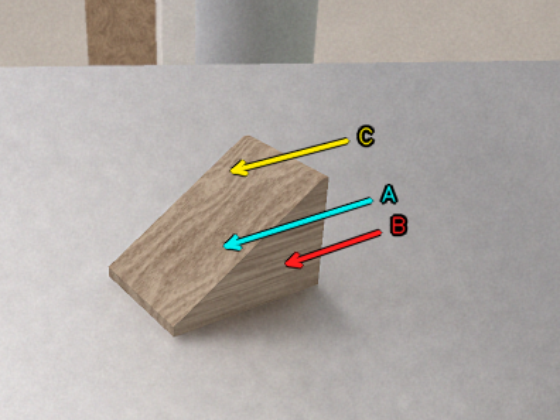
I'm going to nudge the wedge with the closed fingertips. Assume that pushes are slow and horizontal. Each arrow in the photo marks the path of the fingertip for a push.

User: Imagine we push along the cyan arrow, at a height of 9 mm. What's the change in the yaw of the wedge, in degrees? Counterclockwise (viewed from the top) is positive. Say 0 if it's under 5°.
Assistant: 0
